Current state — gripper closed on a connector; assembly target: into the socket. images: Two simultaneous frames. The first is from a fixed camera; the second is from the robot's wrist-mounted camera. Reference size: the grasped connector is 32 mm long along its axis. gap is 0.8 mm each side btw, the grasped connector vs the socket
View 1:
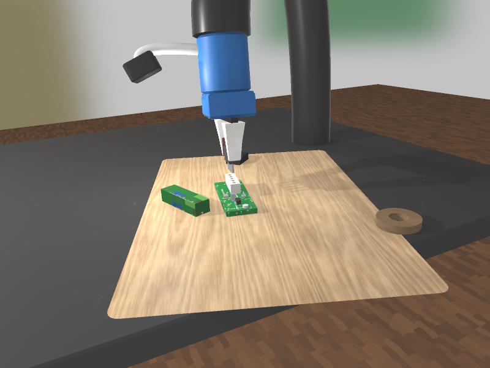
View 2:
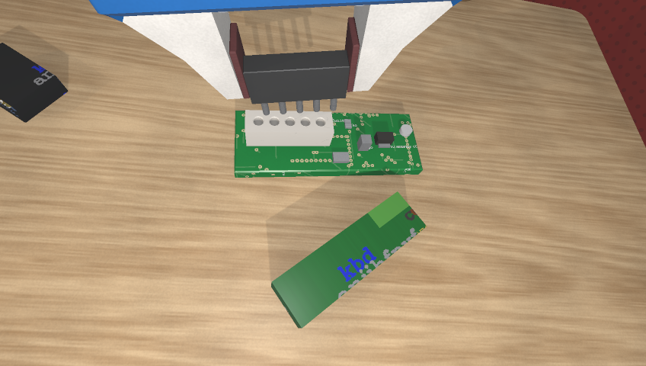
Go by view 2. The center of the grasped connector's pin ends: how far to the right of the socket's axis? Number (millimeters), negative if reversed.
4.1

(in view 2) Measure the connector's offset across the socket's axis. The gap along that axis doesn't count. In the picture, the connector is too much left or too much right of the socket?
Too much right

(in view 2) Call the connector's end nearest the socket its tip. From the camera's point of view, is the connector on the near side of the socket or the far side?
The near side.

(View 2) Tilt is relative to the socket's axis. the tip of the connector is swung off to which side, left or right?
right
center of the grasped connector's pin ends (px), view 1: [230, 171]
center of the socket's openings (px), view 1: [232, 178]
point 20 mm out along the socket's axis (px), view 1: [231, 164]
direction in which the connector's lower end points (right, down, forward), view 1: [0.07, 0.97, 0.22]
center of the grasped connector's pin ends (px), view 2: [300, 110]
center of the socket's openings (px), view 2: [290, 121]
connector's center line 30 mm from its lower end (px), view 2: [296, 64]
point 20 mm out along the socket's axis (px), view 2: [293, 96]
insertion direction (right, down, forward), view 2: [-0.16, 0.42, 0.90]
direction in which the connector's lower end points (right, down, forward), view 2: [-0.02, 0.41, 0.91]
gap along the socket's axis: 12.2 mm
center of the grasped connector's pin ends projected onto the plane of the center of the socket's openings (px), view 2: [297, 125]
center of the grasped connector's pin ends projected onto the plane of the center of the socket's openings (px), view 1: [231, 179]
